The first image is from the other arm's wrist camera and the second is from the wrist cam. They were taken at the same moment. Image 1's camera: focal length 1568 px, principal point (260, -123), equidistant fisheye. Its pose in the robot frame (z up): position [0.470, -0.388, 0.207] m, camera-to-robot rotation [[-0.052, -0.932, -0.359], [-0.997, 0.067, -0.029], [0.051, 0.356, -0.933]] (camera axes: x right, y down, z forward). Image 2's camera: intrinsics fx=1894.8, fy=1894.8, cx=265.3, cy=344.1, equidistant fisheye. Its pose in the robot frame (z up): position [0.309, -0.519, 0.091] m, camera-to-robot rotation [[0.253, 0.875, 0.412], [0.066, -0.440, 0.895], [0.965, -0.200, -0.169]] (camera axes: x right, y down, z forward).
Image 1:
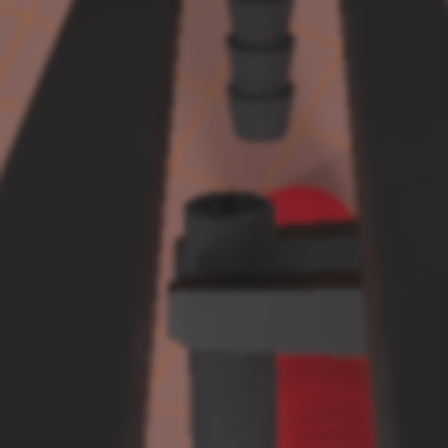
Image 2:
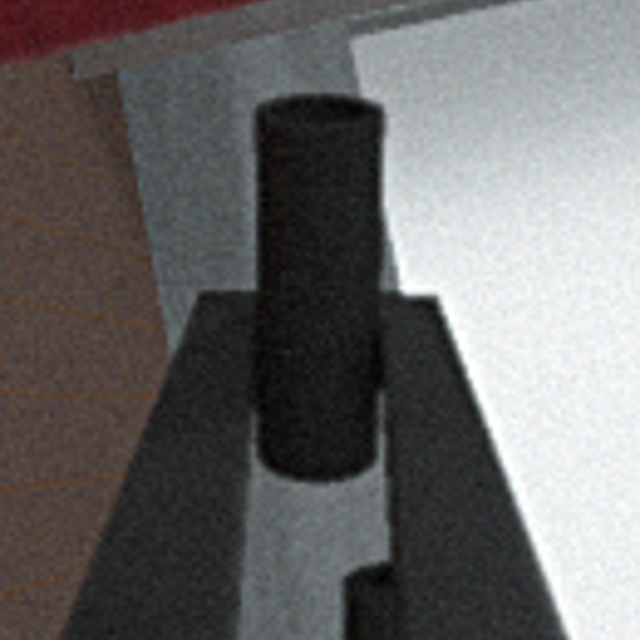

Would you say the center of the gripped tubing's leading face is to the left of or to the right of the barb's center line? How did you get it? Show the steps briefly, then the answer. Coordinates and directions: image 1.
Leading end at (229, 203), barb at (260, 131)
Gap along the axis ≈ 10.0 mm
Pushed straight on, it lands at (228, 118)
Its miss has a component of 31.8 px to the left
Scale that way ≈ 9.85 px/mm
Offset = 31.8 / 9.85 = 3.2 mm
Answer: left
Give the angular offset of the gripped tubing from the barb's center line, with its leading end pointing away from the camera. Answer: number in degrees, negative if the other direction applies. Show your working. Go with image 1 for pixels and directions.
Leading end at (229, 203)
20 mm back along its center line: (233, 375)
If it were straight, that would be at (231, 360)
The difference has a component of 17.0 px nearer to the camera
At about 5.05 px/mm, that's 17.0 / 5.05 = 3.4 mm
Its tail end leans asin(3.4 / 20) = 10° that way, so its leading end points further from the camera
Answer: 10
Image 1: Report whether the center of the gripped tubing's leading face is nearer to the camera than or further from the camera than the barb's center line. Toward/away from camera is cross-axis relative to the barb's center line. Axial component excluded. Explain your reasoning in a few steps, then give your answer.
Image 1: leading end at (229, 203), barb at (260, 131)
Image 2: leading end at (317, 457), barb at (375, 579)
Let g be the gap along the axis, d the offset away from image 1's camera, and s the offset to the right in image 1
s ≈ -3.2 mm
In image 1 it looks 7.6 mm out along the axis: 0.9 g - 0.43 d = 7.6
In image 2 it looks -2.9 mm across the axis (right is positive): -1.0 d - 0.07 s = -2.9
Solving: g = 9.9 mm, d = 3.1 mm
Answer: further
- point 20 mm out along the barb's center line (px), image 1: (260, 300)
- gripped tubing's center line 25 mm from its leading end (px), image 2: (319, 159)
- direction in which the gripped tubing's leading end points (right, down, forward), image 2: [0.00, 0.92, 0.40]
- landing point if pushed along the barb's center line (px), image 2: (337, 565)
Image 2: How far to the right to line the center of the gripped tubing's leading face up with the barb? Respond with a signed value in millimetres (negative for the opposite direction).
2.9
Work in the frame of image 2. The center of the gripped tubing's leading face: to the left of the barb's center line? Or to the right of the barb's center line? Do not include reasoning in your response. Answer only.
left
